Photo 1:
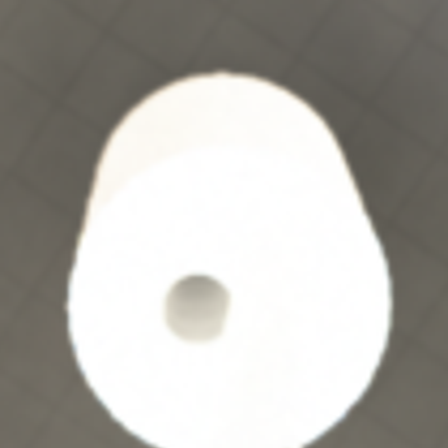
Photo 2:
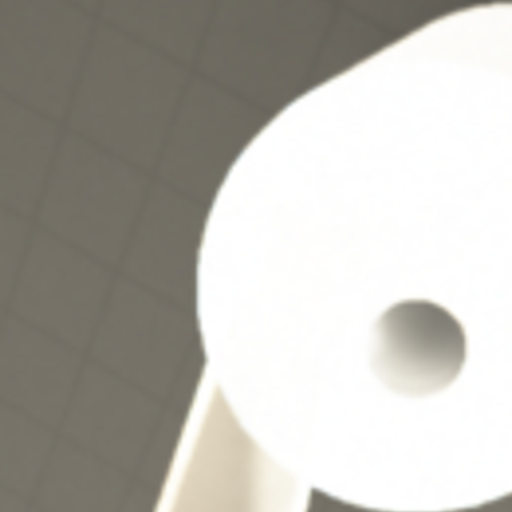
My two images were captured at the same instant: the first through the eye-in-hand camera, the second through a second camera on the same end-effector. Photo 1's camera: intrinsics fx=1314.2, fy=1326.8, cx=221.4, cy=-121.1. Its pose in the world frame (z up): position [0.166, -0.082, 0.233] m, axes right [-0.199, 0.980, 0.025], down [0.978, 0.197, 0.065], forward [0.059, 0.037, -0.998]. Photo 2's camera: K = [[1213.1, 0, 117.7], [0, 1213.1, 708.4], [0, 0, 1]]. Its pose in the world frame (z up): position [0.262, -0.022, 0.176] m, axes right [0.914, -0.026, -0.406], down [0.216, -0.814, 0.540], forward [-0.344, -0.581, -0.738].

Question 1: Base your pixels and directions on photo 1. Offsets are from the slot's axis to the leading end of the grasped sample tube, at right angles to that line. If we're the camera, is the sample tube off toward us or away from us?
toward us
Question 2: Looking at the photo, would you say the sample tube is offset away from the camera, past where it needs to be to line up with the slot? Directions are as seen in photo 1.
No
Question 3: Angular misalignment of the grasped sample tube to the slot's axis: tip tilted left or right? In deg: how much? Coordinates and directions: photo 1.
Right, 9°
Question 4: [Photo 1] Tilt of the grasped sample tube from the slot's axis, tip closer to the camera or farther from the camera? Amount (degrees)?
Closer, 9°
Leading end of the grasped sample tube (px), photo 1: x=279, y=255
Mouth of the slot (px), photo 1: x=197, y=311
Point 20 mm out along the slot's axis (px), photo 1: x=198, y=372
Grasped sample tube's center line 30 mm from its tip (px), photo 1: x=260, y=387
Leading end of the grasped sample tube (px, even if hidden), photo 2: x=296, y=266
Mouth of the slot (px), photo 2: x=413, y=353
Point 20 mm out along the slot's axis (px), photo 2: x=365, y=422
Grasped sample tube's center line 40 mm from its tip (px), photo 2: x=244, y=466
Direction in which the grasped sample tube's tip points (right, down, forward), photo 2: [0.21, -0.65, 0.73]
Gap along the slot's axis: 4.9 mm
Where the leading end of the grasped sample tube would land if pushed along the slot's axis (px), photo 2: x=310, y=253
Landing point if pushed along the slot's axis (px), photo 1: x=276, y=243
